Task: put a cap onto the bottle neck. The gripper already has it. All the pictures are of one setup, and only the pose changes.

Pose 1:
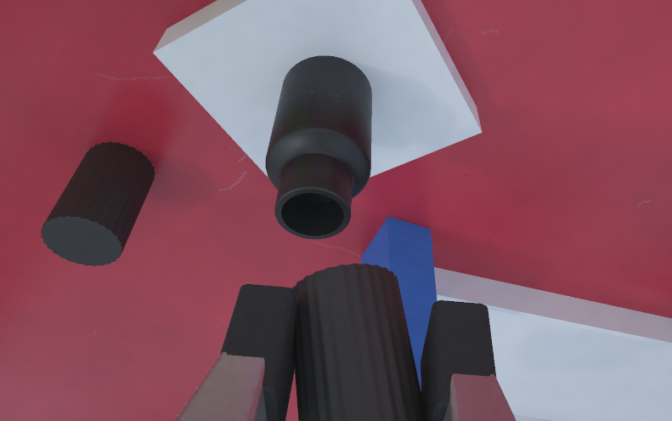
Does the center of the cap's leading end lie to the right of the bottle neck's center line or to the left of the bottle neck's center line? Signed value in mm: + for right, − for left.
7.5
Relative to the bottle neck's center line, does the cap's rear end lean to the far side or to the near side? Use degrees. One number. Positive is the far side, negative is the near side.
9
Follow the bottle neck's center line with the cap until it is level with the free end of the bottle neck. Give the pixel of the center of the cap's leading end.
(347, 238)
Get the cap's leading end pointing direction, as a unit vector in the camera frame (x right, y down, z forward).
[-0.17, -0.78, 0.61]

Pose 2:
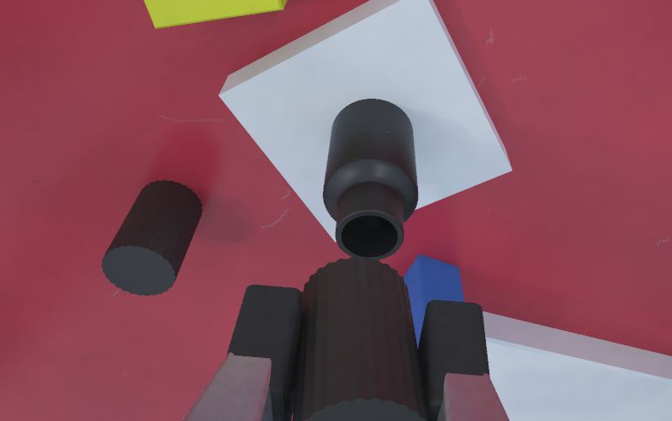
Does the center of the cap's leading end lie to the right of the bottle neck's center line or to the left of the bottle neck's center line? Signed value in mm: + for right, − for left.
-2.5
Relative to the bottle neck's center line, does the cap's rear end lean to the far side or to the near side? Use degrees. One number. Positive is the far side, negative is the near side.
-5
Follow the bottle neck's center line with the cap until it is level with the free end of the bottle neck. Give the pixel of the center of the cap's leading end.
(358, 237)
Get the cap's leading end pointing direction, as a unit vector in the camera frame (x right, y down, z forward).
[-0.08, -0.50, 0.86]
